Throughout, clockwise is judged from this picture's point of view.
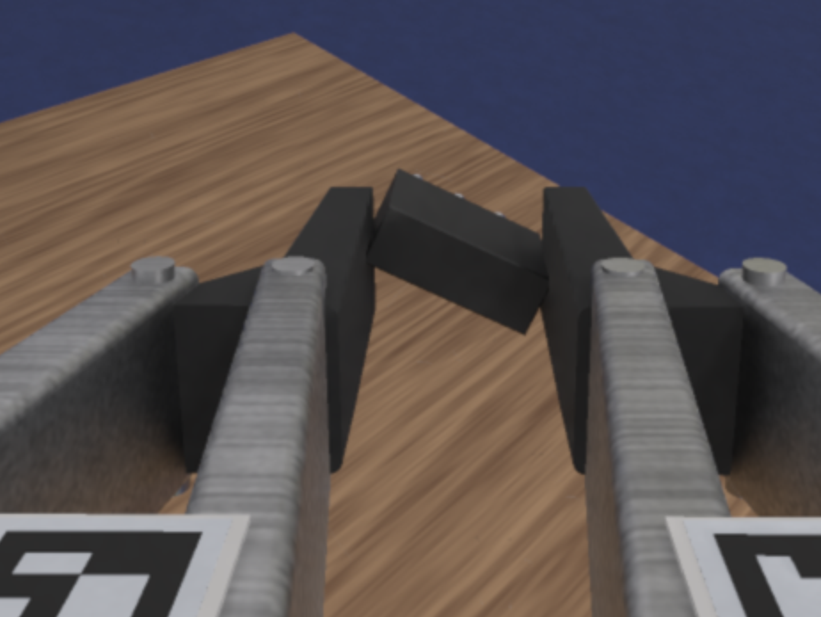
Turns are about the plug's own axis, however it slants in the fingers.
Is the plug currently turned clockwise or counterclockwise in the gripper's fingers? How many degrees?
26° clockwise
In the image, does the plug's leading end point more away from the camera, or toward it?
Away
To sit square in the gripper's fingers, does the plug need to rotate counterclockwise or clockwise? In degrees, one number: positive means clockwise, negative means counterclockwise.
-26
